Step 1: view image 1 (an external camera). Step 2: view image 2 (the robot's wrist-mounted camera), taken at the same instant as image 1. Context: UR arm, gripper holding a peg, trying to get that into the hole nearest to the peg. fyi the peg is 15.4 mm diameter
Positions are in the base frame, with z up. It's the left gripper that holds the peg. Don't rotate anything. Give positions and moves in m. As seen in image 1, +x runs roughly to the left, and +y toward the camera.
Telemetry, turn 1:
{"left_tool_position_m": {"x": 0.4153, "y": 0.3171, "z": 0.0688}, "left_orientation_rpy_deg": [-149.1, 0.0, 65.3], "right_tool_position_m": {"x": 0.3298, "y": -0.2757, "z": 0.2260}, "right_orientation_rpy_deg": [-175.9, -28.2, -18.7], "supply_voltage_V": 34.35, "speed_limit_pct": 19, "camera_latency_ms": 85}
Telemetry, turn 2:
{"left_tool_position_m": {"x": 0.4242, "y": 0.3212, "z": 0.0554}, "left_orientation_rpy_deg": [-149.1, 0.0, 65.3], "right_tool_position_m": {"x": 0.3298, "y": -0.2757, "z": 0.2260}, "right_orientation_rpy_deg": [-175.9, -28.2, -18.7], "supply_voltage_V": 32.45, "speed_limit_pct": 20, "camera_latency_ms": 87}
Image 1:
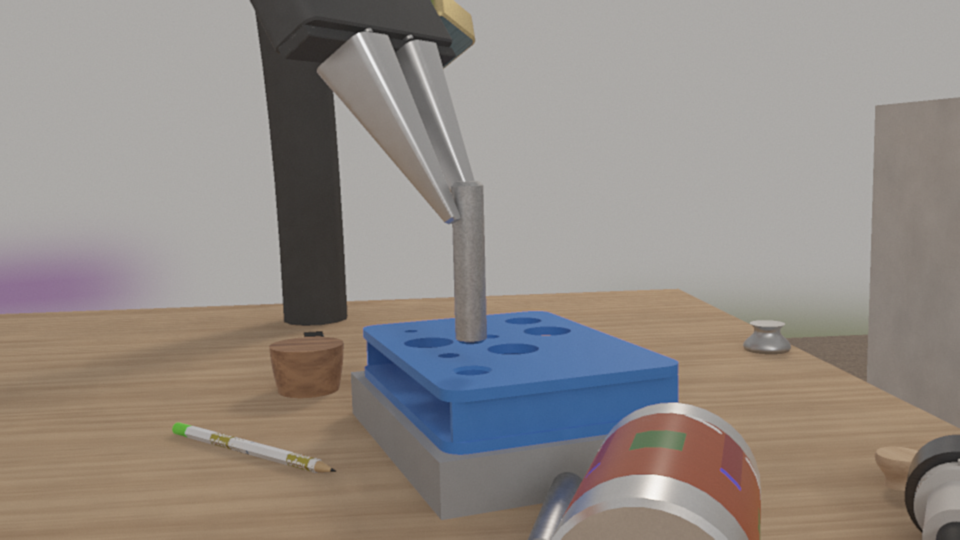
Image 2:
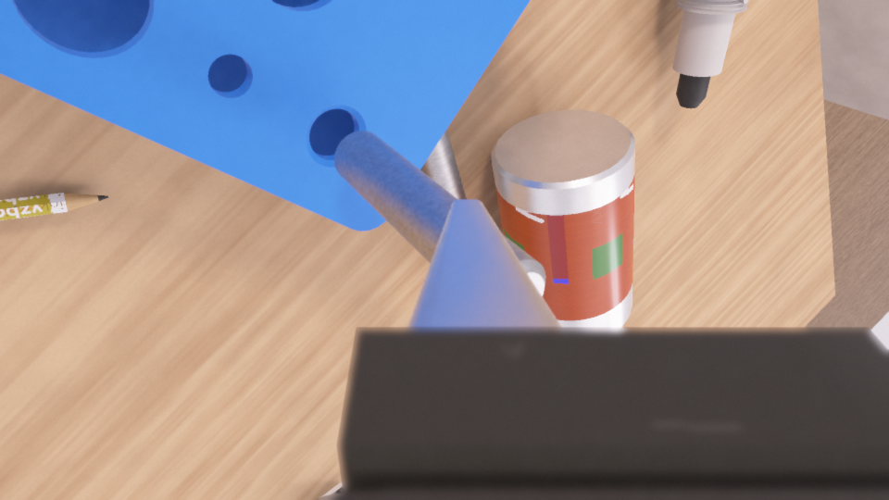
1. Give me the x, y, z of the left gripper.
{"x": 0.4242, "y": 0.3212, "z": 0.0554}

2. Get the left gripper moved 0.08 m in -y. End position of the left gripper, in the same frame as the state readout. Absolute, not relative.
{"x": 0.4242, "y": 0.2412, "z": 0.0554}
